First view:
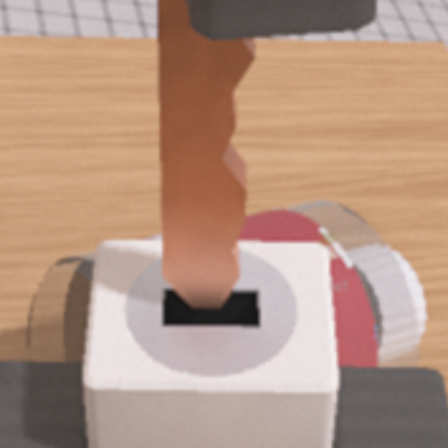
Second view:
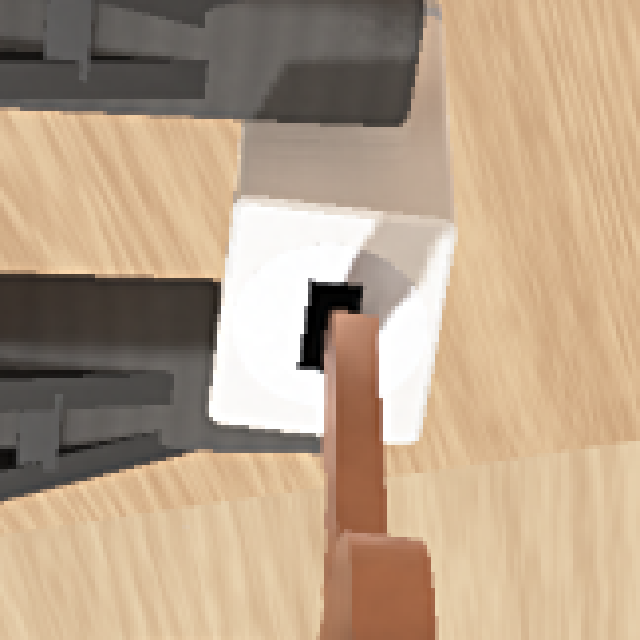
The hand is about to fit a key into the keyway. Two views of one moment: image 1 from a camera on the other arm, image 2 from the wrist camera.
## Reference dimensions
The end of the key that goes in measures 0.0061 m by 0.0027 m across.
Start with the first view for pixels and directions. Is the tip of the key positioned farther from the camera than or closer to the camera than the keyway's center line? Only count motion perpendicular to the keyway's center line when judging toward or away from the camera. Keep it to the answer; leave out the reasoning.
Farther
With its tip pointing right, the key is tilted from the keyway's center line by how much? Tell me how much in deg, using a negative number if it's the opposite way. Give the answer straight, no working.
0
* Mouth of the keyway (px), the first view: [211, 308]
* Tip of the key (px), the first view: [206, 293]
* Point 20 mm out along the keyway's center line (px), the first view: [213, 85]
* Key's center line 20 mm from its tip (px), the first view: [208, 66]
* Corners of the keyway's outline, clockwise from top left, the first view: [163, 288], [259, 290], [260, 327], [161, 326]
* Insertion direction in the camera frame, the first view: [0.01, 0.79, 0.62]
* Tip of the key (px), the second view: [349, 327]
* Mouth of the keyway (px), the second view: [329, 327]
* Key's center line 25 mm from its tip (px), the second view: [355, 601]
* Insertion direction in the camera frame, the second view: [0.03, -0.49, 0.87]
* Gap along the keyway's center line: 0.2 mm
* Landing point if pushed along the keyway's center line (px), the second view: [349, 325]
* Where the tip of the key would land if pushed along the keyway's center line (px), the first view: [206, 295]
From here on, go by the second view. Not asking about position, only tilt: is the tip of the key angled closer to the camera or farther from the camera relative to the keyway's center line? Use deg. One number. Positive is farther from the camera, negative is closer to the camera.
0
